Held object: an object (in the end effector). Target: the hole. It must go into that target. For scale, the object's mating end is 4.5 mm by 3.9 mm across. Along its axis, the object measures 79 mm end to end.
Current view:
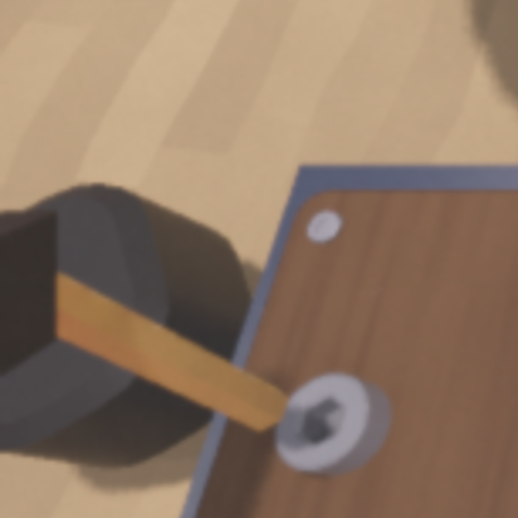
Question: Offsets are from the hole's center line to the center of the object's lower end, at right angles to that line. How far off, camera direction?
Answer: 2.0 mm too close to the camera.
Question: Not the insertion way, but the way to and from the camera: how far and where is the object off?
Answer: 2.0 mm too close to the camera
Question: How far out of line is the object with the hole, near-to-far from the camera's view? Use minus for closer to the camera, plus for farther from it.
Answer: -2.0 mm
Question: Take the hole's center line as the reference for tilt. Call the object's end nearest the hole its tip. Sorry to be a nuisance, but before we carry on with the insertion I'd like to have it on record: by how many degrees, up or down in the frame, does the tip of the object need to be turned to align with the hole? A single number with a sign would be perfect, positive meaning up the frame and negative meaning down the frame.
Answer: +6°
